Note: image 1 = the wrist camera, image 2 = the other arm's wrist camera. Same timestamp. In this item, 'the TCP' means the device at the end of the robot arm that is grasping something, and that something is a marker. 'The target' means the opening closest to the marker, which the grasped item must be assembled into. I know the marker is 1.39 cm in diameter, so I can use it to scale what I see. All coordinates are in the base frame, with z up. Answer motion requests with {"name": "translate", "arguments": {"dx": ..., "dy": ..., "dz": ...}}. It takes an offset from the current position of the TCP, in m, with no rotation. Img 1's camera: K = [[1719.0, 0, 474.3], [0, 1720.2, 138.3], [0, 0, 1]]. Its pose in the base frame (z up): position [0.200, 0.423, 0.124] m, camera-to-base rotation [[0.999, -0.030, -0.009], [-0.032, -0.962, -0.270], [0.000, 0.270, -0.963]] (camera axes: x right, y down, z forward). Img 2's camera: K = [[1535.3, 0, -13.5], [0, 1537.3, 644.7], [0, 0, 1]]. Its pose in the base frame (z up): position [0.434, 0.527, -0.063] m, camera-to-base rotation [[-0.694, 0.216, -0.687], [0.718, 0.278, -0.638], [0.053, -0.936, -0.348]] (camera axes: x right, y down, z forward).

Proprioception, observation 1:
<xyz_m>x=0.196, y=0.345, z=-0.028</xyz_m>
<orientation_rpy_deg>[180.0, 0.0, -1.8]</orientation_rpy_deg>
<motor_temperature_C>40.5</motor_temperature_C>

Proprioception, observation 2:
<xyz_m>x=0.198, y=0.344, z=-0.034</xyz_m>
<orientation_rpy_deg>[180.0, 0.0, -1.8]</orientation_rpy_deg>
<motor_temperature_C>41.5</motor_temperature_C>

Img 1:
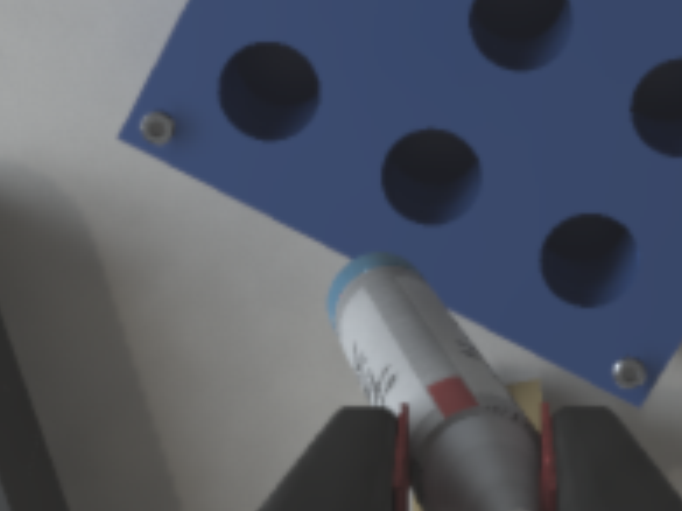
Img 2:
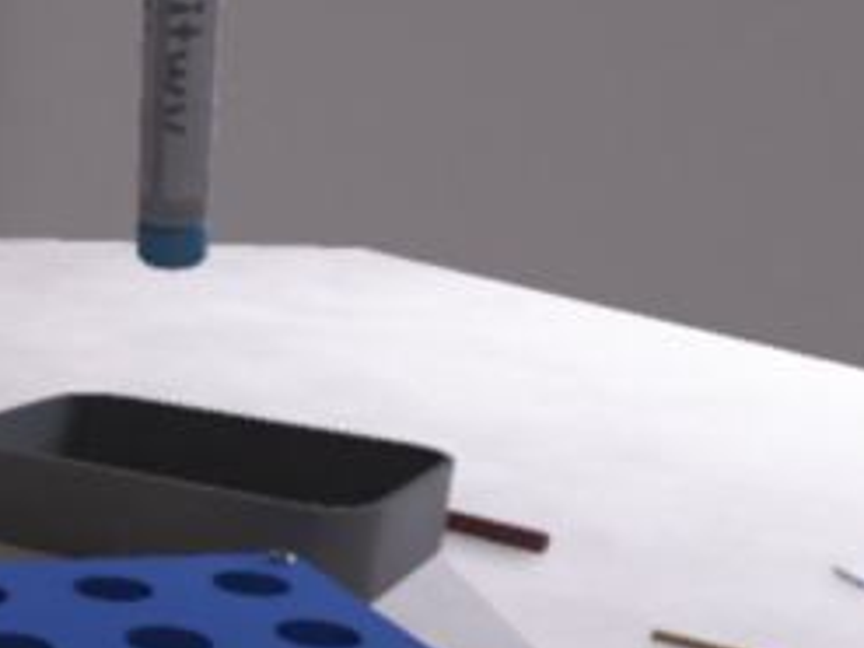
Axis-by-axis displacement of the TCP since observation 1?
x=0.002, y=-0.001, z=-0.006
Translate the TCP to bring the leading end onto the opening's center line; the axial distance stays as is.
{"name": "translate", "arguments": {"dx": 0.006, "dy": -0.003, "dz": 0.000}}
